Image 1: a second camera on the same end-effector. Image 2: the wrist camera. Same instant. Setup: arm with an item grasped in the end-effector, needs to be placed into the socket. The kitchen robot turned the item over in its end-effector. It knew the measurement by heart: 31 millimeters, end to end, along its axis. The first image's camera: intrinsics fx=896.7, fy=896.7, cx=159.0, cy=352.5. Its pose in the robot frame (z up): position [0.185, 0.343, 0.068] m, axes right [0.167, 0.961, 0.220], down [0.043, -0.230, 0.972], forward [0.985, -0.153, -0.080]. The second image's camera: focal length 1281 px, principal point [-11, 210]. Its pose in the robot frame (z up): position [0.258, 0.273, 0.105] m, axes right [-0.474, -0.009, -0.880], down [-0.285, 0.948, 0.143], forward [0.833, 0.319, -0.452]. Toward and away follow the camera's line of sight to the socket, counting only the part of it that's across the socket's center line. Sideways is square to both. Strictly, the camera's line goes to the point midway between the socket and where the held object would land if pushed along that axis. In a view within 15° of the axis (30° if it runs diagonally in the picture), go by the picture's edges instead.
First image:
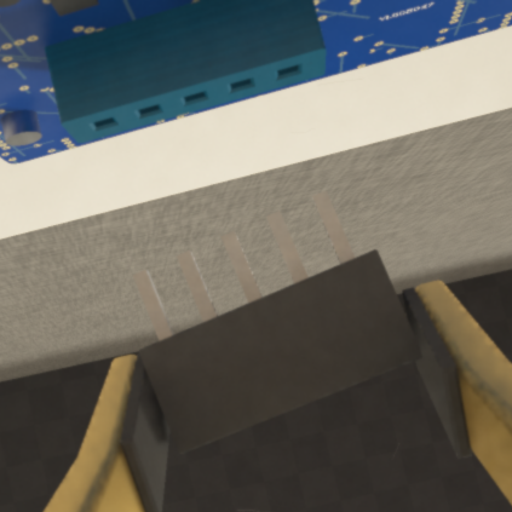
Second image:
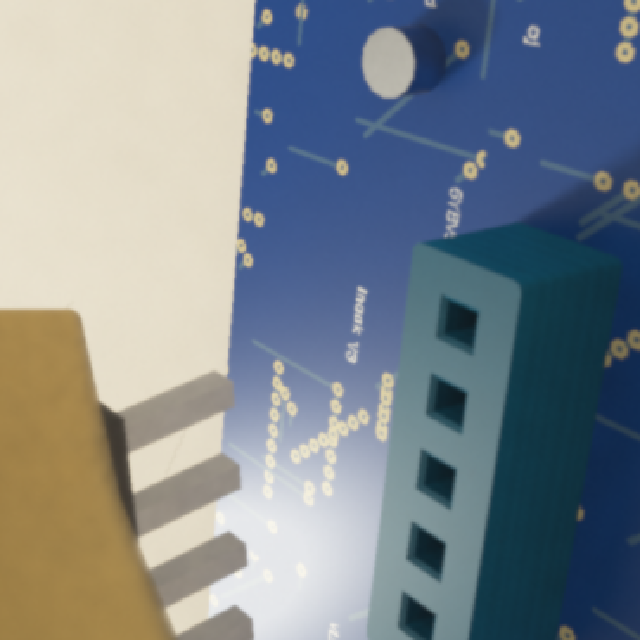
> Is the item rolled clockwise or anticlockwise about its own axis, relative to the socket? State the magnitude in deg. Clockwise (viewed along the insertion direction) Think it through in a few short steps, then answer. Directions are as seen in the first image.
Across its leading end, its midline runs from [134, 276] to [326, 191]
Matched to the socket, that would run from [133, 275] to [326, 192]
So it's rolled about 1° anticlockwise
So: anticlockwise, 1°
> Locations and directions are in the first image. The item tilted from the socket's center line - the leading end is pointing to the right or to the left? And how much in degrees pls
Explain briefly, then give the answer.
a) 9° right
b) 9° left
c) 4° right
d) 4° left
Leading end at [228, 234]
30 mm back along its center line: [298, 403]
If it were straight, that would be at [270, 412]
The difference has a component of 29.9 px to the right
At about 6.2 px/mm, that's 29.9 / 6.2 = 4.8 mm
Its back end leans asin(4.8 / 30) = 9° that way, so its leading end points to the left
So: b
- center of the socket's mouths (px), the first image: [194, 98]
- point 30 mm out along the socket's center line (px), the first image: [235, 271]
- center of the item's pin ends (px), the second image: [238, 548]
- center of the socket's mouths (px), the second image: [436, 479]
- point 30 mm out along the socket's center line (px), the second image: [179, 563]
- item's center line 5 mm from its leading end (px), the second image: [191, 571]
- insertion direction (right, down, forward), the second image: [0.88, -0.14, 0.45]
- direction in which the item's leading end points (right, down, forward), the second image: [0.87, -0.29, 0.39]
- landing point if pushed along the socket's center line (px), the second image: [436, 482]
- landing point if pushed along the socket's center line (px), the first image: [196, 98]
